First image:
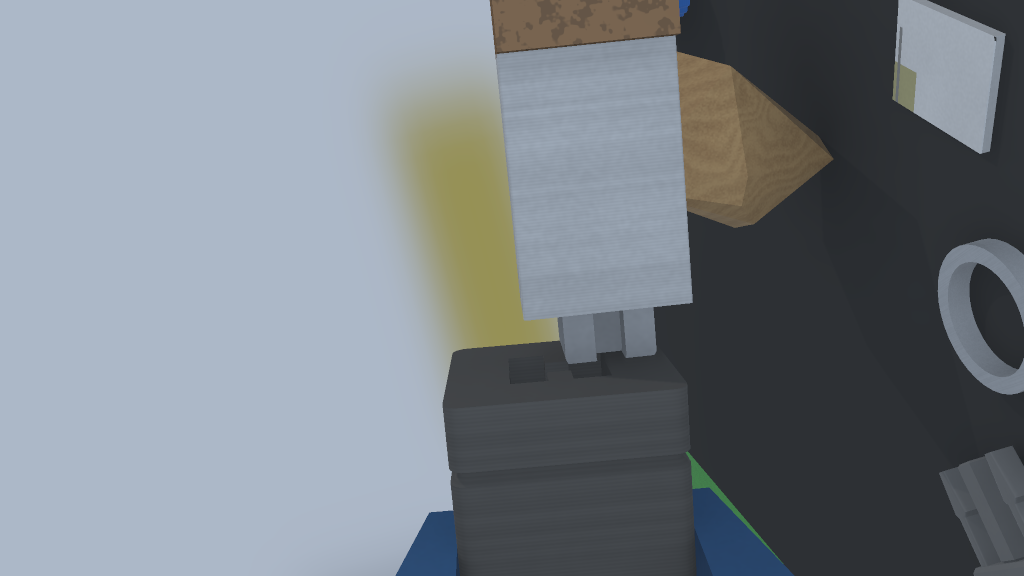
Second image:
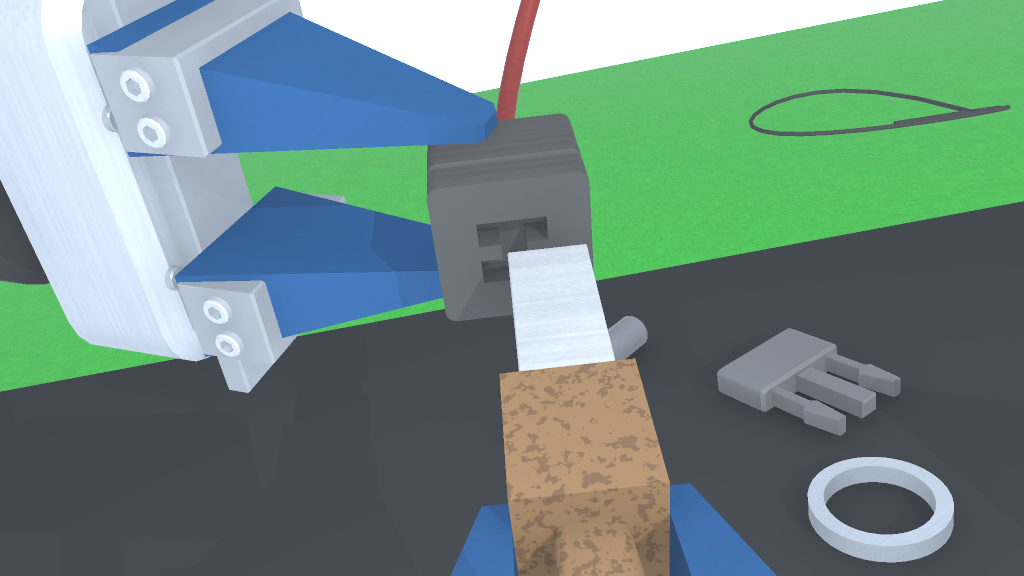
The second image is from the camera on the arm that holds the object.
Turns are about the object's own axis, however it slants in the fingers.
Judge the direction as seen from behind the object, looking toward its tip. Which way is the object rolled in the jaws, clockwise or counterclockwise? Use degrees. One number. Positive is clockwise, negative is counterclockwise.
0

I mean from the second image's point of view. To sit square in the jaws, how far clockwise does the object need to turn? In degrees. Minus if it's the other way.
0
